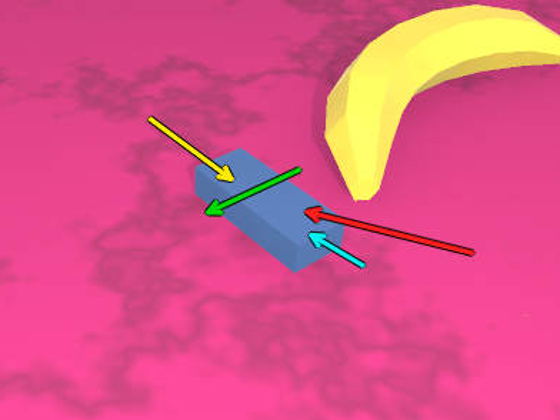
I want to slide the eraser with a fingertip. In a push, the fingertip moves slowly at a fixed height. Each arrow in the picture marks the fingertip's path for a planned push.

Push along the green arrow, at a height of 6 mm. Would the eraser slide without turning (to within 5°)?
No
